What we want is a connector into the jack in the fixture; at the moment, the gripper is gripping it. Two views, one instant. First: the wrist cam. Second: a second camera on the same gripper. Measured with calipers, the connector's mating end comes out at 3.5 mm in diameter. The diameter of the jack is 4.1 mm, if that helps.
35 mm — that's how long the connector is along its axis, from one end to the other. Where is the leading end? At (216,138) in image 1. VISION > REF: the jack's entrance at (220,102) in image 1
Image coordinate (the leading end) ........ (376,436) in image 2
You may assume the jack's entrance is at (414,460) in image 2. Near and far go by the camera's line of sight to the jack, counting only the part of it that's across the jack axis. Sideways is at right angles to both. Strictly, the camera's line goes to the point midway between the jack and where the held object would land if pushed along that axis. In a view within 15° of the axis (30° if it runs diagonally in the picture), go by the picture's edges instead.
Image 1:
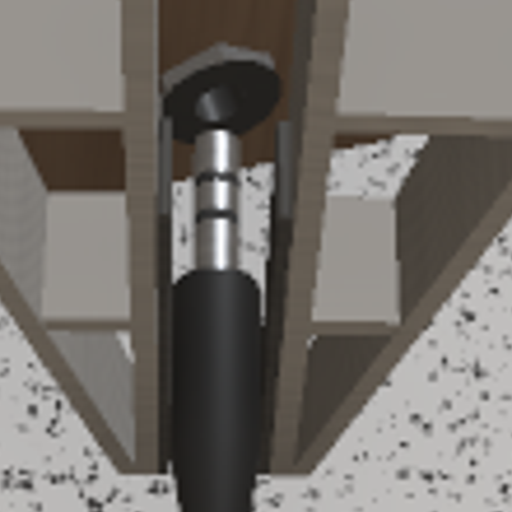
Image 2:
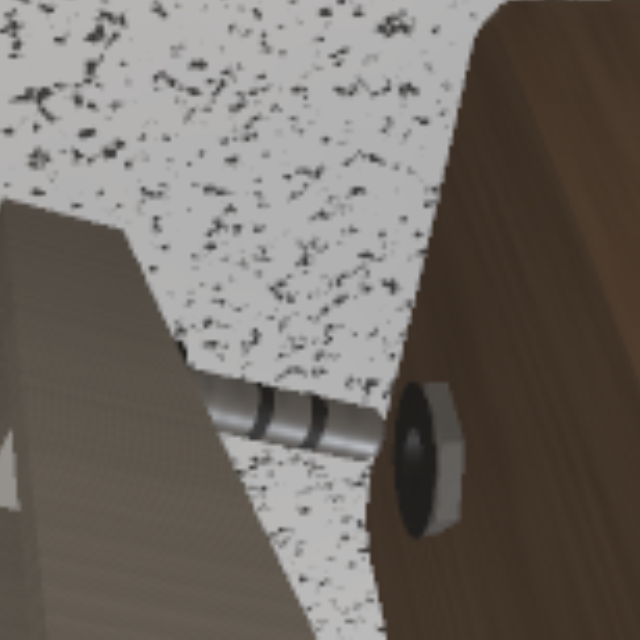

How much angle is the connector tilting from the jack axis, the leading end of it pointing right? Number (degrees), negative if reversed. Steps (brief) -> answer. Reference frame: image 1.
Leading end at (216,138)
30 mm back along its center line: (215,481)
If it were straight, that would be at (338,461)
The difference has a component of 122.2 px left
At about 14.07 px/mm, that's 122.2 / 14.07 = 8.7 mm
Its back end leans asin(8.7 / 30) = 17° that way, so its leading end points right
Answer: 17
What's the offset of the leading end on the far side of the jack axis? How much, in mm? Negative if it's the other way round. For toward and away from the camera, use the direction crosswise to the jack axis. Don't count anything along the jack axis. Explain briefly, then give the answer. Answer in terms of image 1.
Image 1: leading end at (216,138), jack at (220,102)
Image 2: leading end at (376,436), jack at (414,460)
Let g be the gap along the axis, d the offset away from image 1's camera, and s the offset to the right in image 1
s ≈ -1.2 mm
In image 1 it looks 2.5 mm out along the axis: 0.8 g + 0.59 d = 2.5
In image 2 it looks -1.6 mm across the axis (down is positive): -0.53 d + 0.84 s = -1.6
Solving: g = 2.3 mm, d = 1.1 mm
Answer: 1.1
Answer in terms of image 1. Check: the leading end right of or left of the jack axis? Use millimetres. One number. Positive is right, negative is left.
-1.2
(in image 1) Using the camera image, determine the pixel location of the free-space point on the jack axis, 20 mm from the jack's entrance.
(299,308)
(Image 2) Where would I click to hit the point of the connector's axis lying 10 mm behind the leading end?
(227,405)
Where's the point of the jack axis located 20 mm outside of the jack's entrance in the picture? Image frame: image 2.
(89,469)
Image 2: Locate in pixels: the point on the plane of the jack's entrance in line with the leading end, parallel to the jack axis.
(412,434)
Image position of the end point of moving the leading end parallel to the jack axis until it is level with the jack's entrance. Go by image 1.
(208,116)
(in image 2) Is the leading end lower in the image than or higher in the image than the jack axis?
higher
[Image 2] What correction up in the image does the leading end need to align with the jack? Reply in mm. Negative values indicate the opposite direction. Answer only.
-1.6
